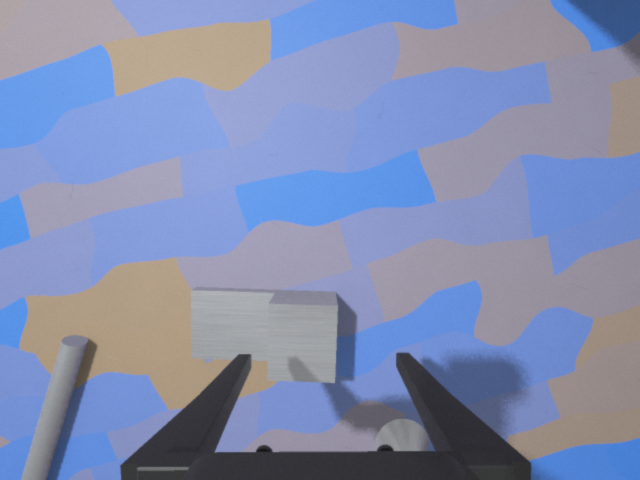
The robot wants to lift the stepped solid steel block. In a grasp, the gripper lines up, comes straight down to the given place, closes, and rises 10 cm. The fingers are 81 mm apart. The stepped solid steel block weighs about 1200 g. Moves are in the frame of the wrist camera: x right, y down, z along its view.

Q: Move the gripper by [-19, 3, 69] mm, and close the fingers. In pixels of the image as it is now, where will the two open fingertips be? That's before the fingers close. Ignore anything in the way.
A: [247, 328] and [349, 327]

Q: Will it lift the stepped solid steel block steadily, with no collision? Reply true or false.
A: true

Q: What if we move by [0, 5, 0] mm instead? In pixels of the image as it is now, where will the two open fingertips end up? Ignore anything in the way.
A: [251, 368] and [396, 367]

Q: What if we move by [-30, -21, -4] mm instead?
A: [194, 325] and [342, 323]
